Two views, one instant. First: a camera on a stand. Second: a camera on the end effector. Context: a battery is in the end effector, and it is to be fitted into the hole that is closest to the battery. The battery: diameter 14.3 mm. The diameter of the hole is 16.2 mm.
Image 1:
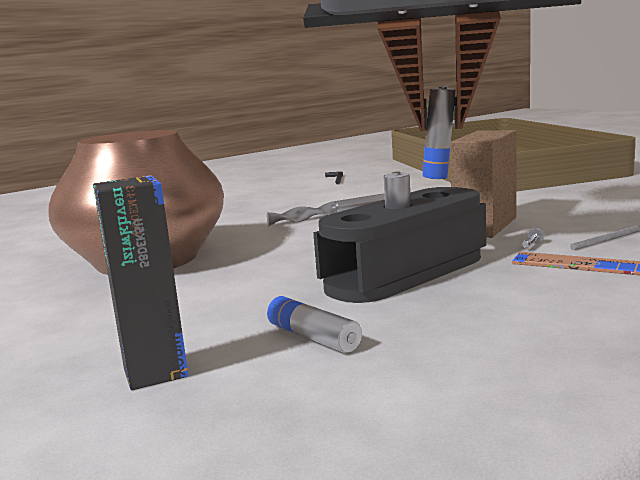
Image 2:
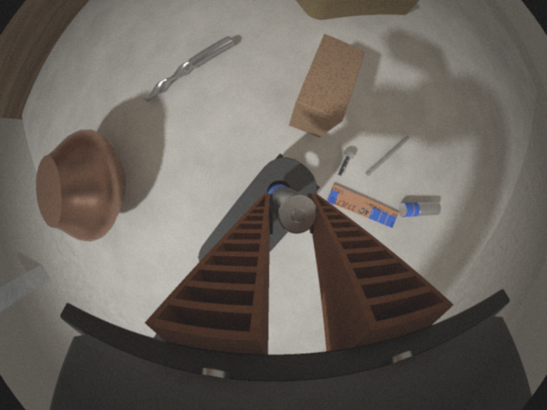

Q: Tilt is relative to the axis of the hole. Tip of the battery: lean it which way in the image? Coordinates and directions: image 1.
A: Right
